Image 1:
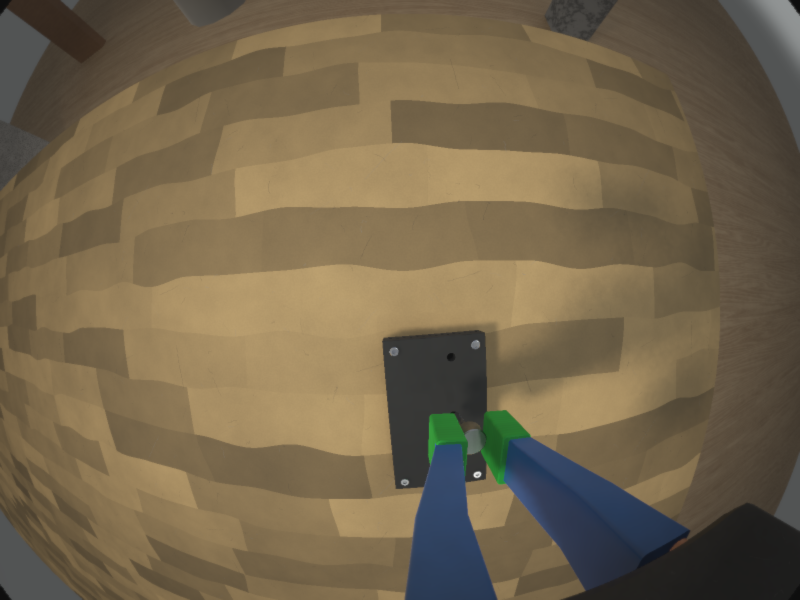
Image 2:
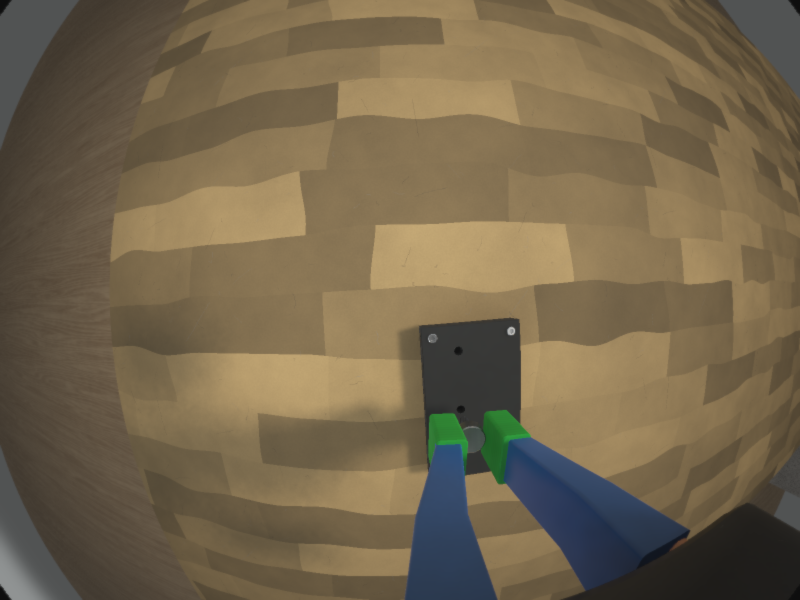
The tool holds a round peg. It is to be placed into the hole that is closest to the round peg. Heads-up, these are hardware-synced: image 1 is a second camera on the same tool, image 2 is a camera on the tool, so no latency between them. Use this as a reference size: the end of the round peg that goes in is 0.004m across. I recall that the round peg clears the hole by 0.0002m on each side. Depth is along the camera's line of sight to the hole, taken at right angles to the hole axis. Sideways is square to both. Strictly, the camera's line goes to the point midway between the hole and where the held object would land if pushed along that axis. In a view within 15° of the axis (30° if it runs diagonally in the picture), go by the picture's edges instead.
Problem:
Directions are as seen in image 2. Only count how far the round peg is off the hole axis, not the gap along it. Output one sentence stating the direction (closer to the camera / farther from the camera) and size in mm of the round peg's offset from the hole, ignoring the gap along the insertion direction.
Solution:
The round peg is 2.4 mm farther from the camera.
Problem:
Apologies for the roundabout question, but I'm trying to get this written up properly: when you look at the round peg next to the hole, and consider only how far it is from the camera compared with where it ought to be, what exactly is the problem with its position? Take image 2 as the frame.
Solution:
It's too far from the camera
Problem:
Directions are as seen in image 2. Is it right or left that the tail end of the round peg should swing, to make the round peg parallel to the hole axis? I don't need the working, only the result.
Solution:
Right
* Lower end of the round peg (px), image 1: x=456, y=415
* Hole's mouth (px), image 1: x=453, y=415
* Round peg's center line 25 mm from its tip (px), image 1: x=471, y=440
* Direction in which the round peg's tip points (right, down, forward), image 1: [-0.09, -0.06, 0.99]
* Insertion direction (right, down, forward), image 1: [0.00, 0.00, 1.00]
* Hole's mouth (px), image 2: x=460, y=409
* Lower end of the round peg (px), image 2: x=463, y=419
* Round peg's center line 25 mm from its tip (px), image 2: x=470, y=438
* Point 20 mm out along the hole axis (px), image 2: x=469, y=424
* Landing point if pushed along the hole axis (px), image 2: x=460, y=414
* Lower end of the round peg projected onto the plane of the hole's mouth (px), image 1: x=453, y=410
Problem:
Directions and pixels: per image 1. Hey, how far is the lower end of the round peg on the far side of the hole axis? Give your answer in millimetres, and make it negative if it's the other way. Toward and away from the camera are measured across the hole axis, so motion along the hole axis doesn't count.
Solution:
-2.5
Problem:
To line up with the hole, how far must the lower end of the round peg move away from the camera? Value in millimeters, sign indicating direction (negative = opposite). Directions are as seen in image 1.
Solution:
+2.5
